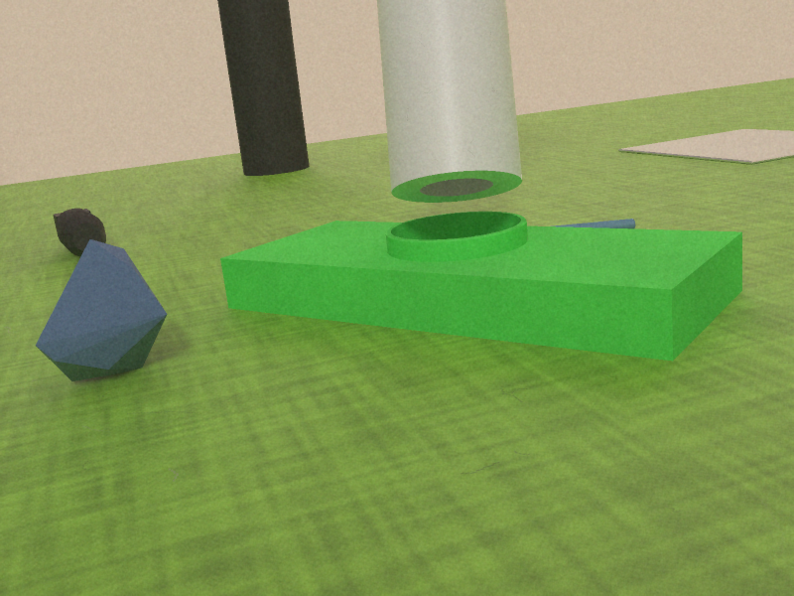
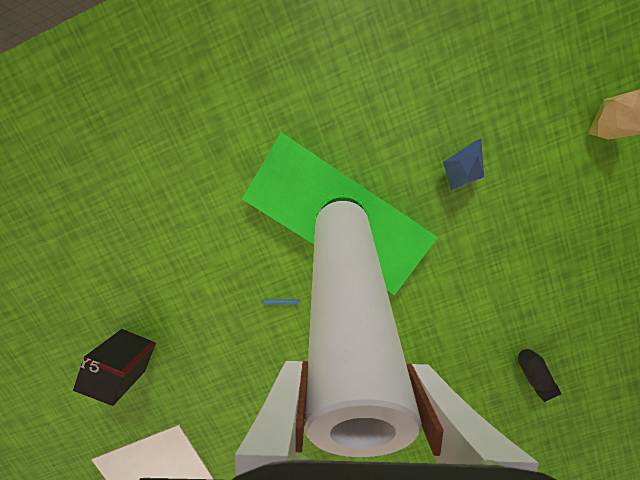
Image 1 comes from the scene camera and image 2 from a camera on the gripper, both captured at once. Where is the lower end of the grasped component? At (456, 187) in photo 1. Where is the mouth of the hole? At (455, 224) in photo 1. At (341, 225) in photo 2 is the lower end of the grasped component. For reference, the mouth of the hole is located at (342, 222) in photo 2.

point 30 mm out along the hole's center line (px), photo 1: (445, 114)
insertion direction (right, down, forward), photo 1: [0.11, 0.96, 0.27]
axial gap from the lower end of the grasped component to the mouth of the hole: 10.3 mm
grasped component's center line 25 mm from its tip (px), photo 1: (449, 99)
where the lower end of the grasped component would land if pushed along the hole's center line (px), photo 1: (459, 224)
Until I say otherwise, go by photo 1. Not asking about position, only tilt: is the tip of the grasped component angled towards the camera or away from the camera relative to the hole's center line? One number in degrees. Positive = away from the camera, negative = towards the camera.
-21.5
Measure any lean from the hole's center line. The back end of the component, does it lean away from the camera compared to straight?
Yes
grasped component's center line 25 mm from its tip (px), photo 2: (343, 246)
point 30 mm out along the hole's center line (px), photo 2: (345, 230)
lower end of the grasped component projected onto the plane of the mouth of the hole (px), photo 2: (340, 222)
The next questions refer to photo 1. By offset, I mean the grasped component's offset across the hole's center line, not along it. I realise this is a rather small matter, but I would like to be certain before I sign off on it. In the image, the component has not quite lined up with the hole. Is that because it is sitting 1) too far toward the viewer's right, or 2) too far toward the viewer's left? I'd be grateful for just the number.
1
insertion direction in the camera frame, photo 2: [0.01, -0.20, 0.98]
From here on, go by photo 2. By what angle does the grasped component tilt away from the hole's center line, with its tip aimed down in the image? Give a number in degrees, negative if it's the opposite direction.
-21.5
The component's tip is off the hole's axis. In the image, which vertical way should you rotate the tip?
Down
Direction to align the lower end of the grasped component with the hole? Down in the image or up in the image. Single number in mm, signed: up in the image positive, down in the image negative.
-0.1
